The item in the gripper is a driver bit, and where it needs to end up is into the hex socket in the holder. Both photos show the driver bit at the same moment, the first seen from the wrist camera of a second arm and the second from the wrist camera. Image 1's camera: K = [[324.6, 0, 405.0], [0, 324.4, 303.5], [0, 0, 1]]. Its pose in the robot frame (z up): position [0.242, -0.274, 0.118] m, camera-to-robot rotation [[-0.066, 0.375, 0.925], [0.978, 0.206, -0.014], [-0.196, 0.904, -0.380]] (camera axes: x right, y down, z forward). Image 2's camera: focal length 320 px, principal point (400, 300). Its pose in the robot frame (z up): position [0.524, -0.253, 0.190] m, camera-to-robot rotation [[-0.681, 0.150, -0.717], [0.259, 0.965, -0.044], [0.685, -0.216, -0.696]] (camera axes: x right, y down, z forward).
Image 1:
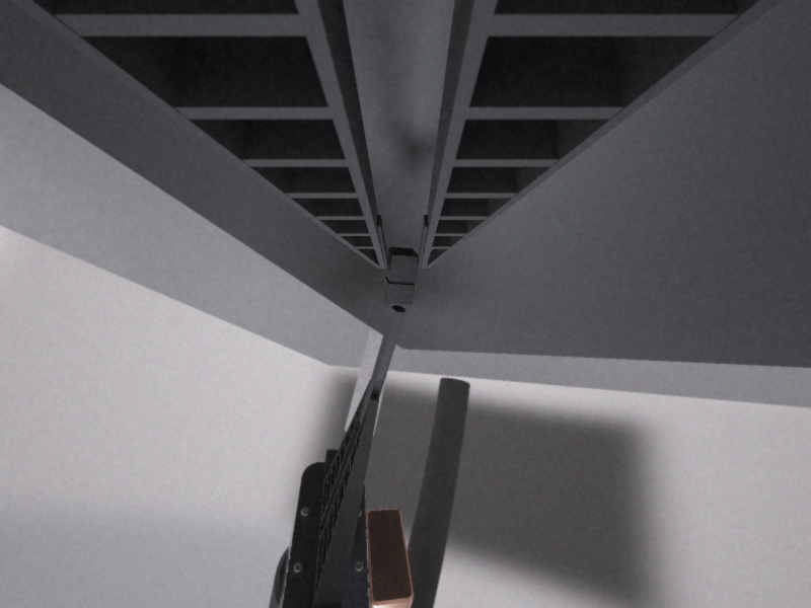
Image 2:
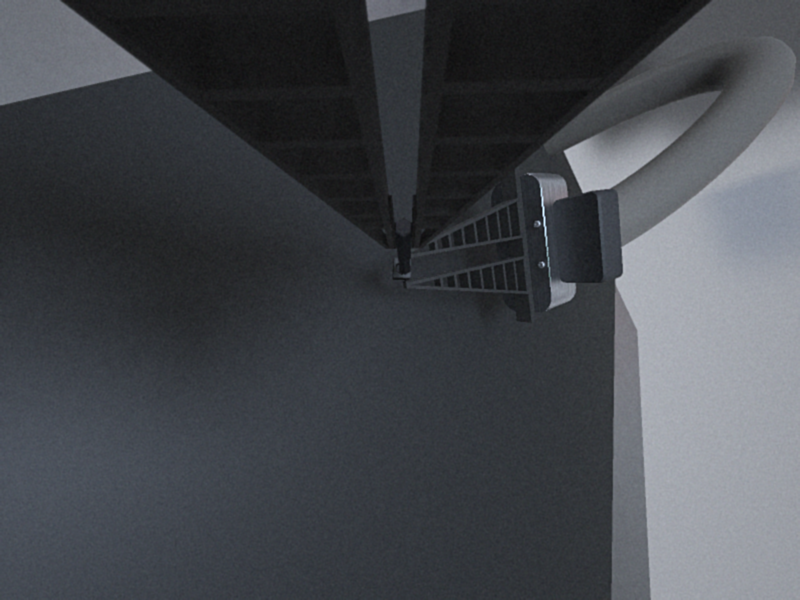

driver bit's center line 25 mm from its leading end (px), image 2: (404, 258)
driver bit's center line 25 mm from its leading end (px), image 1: (385, 352)

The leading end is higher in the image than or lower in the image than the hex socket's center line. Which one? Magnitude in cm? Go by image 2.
0.11 cm lower

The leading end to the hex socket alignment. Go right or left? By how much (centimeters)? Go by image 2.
0.14 cm left
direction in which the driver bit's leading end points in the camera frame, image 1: [0.27, -0.88, -0.39]

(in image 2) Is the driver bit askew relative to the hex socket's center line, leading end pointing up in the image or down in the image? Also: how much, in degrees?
7 deg down

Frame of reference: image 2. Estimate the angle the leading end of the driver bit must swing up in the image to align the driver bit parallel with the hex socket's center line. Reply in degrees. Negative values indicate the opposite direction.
7
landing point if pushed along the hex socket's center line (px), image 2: (404, 269)
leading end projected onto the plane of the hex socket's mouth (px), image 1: (399, 301)

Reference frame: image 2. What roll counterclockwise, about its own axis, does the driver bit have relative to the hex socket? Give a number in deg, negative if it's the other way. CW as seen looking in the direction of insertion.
2
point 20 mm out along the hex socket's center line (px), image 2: (404, 264)
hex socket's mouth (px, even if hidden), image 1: (397, 300)
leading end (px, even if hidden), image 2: (404, 269)
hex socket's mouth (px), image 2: (402, 267)
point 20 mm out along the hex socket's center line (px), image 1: (392, 338)
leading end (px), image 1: (399, 308)

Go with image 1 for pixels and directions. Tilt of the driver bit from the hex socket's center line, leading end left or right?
right

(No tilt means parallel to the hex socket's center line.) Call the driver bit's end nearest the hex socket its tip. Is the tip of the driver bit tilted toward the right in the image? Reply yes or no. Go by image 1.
yes
